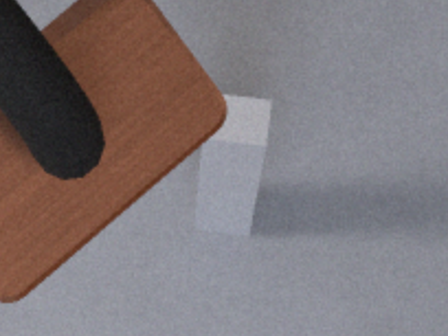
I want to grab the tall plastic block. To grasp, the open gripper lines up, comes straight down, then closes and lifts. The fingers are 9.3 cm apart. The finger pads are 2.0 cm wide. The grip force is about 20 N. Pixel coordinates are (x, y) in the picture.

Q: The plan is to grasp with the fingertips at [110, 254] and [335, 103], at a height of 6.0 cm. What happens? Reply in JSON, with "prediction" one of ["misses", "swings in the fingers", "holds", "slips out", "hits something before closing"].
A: {"prediction": "holds"}
